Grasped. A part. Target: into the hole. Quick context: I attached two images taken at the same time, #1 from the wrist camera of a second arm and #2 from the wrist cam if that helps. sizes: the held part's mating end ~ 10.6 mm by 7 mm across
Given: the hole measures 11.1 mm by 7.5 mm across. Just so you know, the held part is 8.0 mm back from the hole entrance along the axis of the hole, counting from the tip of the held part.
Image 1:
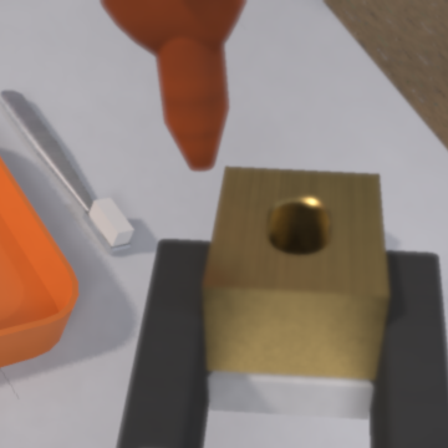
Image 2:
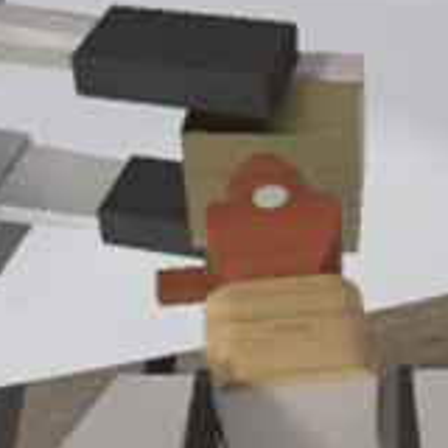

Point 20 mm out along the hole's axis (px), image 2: (254,288)
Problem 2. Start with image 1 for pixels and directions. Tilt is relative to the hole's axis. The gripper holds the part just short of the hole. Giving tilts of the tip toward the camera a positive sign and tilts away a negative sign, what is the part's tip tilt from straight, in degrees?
+12°
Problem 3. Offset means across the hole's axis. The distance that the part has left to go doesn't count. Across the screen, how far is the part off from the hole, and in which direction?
12 mm to the left
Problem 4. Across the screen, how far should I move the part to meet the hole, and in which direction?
12 mm to the right
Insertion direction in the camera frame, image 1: [-0.02, 0.72, 0.69]
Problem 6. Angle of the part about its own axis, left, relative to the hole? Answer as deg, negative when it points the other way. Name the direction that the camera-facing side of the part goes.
0
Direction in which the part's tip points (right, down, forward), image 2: [-0.13, -0.44, 0.89]
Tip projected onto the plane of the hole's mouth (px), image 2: (269,128)
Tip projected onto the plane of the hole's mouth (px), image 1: (205,218)
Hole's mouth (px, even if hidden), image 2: (271,195)
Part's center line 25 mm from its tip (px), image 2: (278,275)
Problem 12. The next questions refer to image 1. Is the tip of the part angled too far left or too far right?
Too far right
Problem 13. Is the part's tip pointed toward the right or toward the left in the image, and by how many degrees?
Toward the right, 4°
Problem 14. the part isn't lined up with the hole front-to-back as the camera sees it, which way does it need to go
forward, toward the camera
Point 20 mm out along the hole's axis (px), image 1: (307,76)
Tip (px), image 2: (262,162)
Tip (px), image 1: (202,164)
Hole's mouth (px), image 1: (299,225)
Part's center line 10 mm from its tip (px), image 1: (193,80)
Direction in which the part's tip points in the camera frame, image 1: [0.05, 0.84, 0.54]
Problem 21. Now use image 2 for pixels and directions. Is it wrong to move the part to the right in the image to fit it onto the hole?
No
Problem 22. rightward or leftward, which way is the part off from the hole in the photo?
leftward
